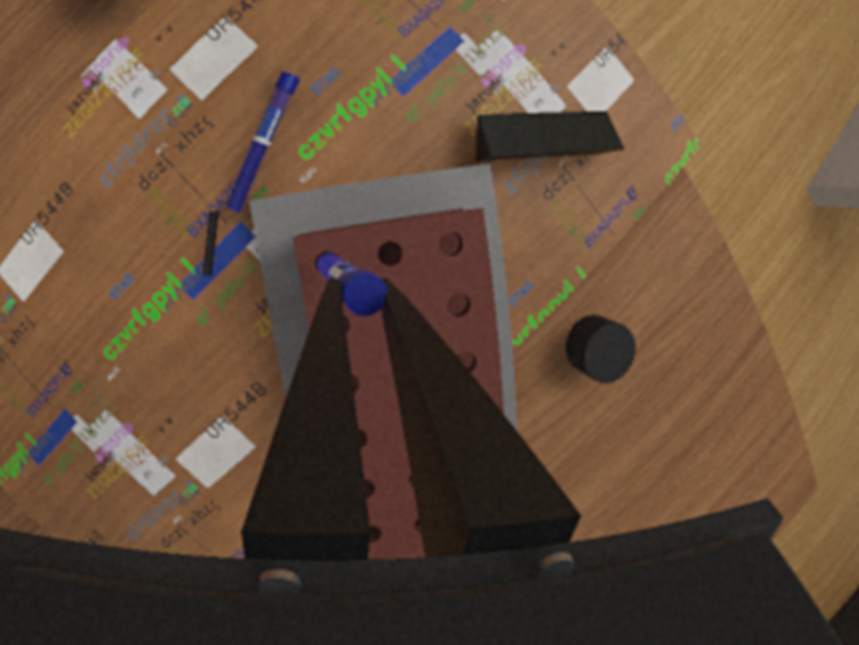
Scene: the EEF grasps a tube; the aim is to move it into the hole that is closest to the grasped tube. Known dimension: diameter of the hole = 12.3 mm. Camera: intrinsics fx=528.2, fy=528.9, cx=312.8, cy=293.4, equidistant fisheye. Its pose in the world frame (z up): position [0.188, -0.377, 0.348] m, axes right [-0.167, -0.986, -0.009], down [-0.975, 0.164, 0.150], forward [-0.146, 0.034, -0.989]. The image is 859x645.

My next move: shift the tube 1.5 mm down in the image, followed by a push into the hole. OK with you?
No. Tilt the tube's back end 6 degrees left, pivoting on its tip. Then make that move, and push it straight in.
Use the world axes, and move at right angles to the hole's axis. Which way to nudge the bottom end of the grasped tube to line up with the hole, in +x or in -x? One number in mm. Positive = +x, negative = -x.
-1.5
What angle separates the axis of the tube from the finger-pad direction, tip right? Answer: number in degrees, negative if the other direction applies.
-6
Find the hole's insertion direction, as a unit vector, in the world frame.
[0.00, 0.00, -1.00]
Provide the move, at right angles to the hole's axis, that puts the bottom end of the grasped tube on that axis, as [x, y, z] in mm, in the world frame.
[-1.5, 0.4, 0.0]
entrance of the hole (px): (327, 264)
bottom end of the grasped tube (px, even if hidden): (328, 265)
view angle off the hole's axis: 5 degrees
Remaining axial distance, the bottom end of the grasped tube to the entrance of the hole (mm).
Unclear from nearly end-on: roughly 0 to 25 mm. A look from the side would settle it.
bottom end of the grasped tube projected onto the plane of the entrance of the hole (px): (327, 260)
